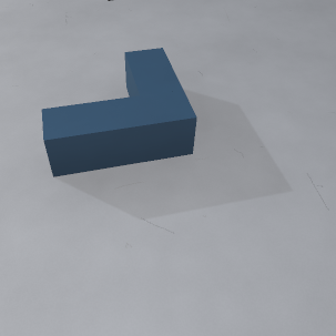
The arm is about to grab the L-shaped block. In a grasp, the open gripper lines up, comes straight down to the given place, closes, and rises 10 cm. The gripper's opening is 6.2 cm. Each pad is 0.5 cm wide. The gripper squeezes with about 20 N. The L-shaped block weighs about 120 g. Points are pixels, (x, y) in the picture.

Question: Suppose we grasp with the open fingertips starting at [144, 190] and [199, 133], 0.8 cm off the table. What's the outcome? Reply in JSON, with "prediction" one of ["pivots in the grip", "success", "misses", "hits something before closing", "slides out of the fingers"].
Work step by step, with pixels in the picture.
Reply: Way in: clear.
The fingers overlap it by 2.4 cm from their tips.
They meet a corner or a slope.
That's too steep for friction to hold.
Answer: {"prediction": "slides out of the fingers"}
